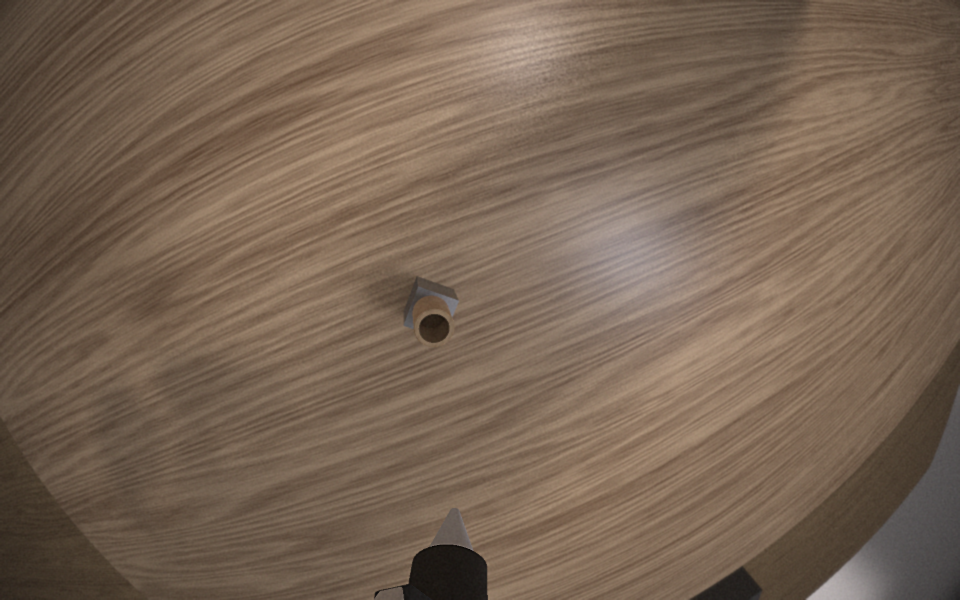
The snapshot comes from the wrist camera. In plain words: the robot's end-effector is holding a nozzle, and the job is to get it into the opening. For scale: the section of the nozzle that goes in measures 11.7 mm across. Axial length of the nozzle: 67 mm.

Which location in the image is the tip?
(454, 511)
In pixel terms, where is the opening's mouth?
(434, 328)
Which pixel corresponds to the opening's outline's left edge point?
(418, 331)
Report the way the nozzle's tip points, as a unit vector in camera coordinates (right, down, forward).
[0.01, -0.22, 0.97]
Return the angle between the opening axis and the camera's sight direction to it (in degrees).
20.8°
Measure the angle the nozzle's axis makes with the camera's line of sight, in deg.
44.2°
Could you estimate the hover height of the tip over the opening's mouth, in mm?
81.4 mm
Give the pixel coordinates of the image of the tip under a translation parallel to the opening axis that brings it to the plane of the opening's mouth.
(430, 368)
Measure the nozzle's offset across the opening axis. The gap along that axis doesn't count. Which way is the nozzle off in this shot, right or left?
It's off to the left.
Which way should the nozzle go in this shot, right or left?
It should go right.
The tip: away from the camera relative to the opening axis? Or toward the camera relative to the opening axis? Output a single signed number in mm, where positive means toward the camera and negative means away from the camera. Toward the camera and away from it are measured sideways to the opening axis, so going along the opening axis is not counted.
-16.9
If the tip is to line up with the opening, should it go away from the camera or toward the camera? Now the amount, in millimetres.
toward, 16.9 mm
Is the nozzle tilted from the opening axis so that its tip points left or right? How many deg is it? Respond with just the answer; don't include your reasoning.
right, 10.4°
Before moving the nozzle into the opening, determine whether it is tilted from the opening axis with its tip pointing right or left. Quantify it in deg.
right, 10.4°
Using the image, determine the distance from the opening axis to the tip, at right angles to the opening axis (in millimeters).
17.4 mm
